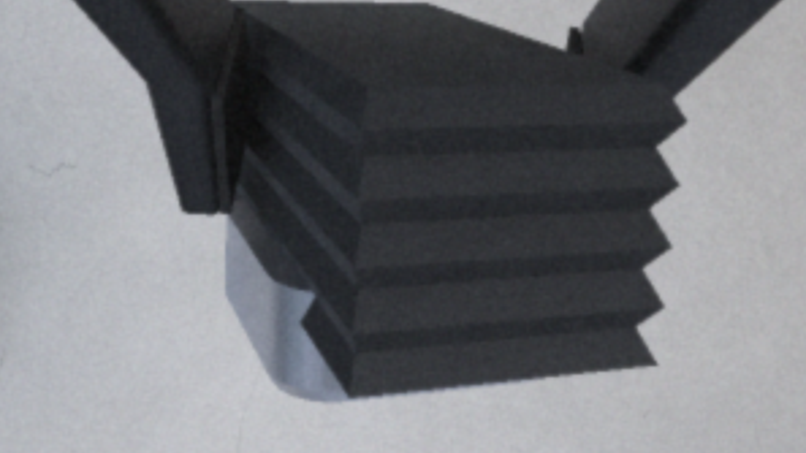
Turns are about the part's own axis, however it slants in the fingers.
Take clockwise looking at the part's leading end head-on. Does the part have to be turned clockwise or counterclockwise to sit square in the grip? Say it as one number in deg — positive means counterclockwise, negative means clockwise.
20.0
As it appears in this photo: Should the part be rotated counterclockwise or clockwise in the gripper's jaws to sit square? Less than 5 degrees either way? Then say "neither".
Clockwise
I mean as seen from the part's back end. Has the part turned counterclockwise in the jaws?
Yes
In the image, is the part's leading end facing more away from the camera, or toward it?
Away
